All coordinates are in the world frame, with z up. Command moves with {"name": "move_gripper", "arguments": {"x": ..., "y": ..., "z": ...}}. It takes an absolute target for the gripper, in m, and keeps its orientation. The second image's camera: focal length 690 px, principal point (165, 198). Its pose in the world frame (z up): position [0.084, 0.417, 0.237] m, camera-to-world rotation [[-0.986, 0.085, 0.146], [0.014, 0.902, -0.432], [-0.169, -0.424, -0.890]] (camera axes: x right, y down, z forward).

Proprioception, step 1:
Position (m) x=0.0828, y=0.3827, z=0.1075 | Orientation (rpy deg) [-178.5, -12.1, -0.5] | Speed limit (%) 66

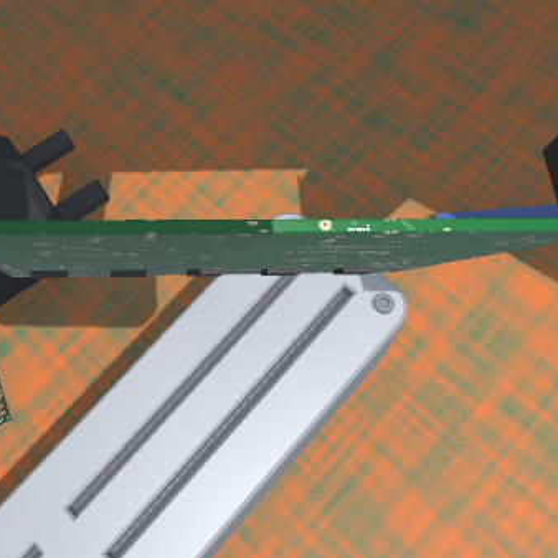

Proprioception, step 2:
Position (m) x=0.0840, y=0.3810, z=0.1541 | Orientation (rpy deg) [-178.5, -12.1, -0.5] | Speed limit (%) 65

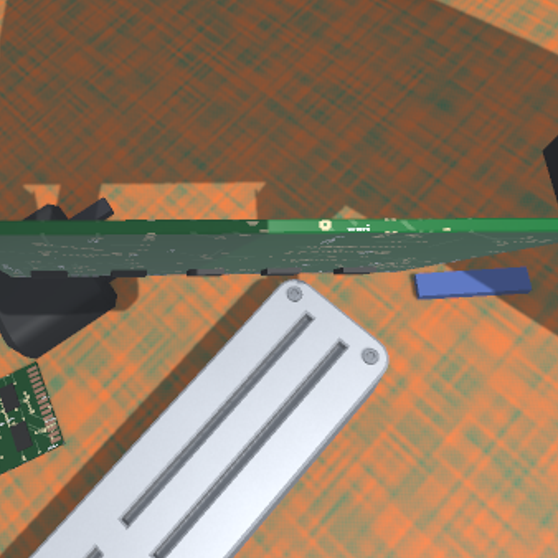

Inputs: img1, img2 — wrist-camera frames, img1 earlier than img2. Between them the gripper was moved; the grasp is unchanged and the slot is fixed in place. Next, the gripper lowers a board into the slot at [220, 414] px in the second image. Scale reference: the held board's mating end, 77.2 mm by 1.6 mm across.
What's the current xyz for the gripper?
x=0.0840, y=0.3810, z=0.1541
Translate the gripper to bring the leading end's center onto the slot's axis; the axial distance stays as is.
{"name": "move_gripper", "arguments": {"x": 0.0897, "y": 0.3985, "z": 0.1541}}
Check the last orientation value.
[-178.5, -12.1, -0.5]
